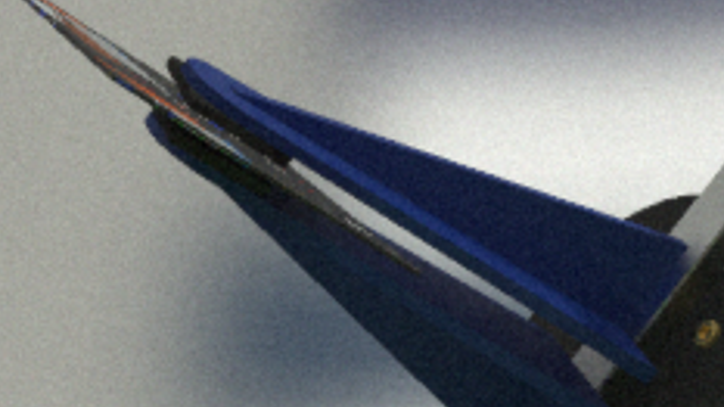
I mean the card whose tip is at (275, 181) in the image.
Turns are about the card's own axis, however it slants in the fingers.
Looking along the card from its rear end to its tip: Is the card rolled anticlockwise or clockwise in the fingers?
Anticlockwise
